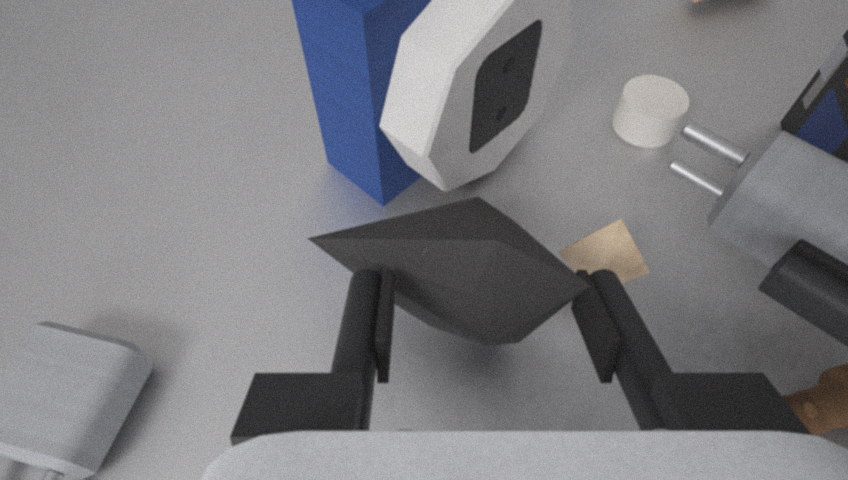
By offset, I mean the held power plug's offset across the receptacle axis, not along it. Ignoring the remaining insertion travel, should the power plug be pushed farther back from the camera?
Yes.
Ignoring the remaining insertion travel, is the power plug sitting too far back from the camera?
No.
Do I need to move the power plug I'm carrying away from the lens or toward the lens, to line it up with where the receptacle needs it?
I need to move it away from the lens.
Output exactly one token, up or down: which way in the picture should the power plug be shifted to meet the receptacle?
down
